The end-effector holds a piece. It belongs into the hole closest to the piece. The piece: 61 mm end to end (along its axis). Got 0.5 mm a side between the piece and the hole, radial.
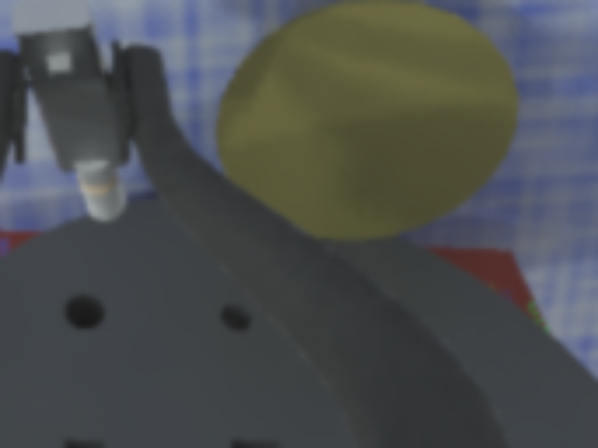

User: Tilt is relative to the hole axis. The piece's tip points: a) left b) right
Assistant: b
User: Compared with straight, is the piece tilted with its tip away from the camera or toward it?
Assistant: It's tilted with its tip away from the camera.
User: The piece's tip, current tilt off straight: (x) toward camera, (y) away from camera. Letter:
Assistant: y
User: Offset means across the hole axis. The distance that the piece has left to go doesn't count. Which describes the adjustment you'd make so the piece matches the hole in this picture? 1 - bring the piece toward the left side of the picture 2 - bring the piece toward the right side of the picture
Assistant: 1
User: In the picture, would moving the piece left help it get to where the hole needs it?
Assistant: Yes
